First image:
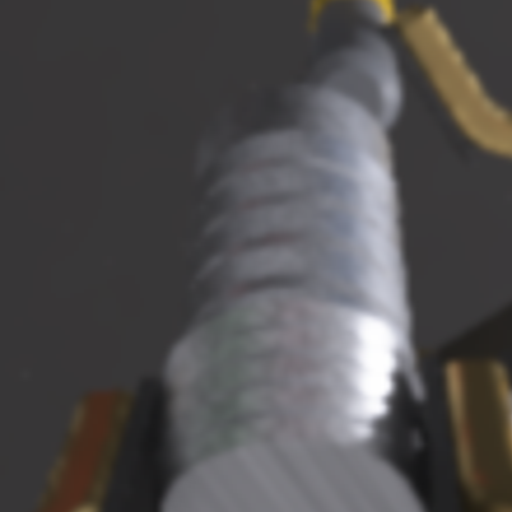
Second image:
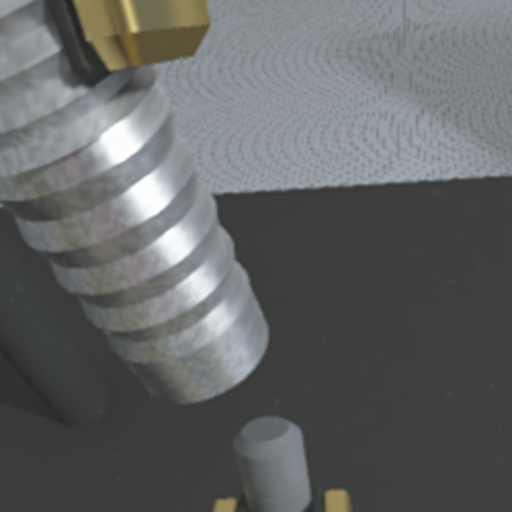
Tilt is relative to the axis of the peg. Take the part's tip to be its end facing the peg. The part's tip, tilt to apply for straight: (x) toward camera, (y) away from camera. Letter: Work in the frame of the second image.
x

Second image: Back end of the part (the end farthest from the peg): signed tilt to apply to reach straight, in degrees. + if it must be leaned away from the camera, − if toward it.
17°

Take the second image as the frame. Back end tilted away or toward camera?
toward

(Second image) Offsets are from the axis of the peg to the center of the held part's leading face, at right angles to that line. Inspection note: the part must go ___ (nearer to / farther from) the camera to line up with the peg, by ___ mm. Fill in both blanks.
Nearer to, 2.1 mm

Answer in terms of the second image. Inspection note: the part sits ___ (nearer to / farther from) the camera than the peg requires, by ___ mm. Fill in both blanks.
Farther from, 2.1 mm

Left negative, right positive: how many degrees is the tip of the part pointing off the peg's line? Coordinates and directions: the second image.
13°

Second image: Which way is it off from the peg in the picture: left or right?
Left

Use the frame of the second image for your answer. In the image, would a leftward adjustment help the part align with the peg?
No
